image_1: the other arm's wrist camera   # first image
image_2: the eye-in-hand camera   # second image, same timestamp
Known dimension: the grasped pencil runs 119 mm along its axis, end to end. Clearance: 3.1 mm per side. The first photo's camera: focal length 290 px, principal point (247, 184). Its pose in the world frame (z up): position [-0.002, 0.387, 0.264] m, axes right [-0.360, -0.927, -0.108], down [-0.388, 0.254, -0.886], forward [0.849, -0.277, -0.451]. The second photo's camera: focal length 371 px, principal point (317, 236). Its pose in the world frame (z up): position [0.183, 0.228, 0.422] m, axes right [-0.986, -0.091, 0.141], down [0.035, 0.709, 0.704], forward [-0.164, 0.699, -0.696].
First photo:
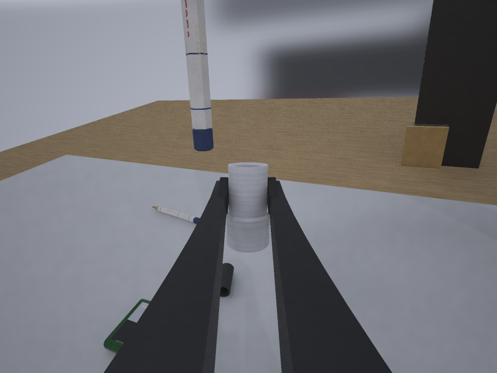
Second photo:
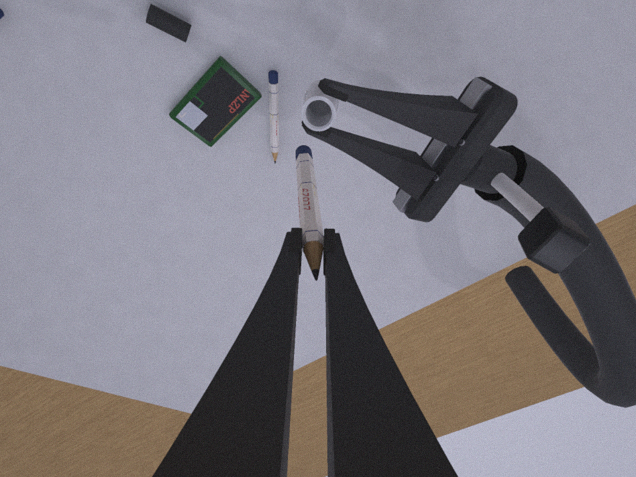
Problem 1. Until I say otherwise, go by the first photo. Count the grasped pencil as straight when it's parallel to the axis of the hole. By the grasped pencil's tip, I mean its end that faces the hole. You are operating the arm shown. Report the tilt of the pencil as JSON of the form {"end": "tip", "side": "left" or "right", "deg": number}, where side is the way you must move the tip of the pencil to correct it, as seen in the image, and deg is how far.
{"end": "tip", "side": "left", "deg": 2}
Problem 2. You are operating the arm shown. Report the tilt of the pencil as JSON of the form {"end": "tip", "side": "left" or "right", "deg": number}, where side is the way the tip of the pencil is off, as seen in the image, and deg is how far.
{"end": "tip", "side": "right", "deg": 2}
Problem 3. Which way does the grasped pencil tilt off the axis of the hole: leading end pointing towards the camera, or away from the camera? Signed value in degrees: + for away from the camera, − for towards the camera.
+9
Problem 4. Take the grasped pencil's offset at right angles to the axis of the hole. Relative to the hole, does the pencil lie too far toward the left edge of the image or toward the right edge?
It lies too far toward the left edge.
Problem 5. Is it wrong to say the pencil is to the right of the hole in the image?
Yes
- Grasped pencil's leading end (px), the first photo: (204, 149)
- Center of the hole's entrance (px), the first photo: (247, 164)
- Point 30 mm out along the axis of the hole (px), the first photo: (247, 109)
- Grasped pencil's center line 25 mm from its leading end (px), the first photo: (200, 102)
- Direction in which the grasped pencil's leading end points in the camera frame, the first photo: [0.02, 0.94, 0.35]
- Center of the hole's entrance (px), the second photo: (318, 114)
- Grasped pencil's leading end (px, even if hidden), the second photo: (303, 152)
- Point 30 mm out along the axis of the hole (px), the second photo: (315, 128)
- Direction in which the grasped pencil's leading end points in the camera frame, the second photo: [-0.07, -0.61, 0.79]
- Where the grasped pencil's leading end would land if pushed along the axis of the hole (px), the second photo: (304, 147)
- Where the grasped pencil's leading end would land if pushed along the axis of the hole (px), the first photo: (204, 164)
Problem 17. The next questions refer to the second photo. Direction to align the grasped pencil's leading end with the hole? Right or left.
Right
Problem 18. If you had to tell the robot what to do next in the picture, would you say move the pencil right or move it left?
I'd say move it right.
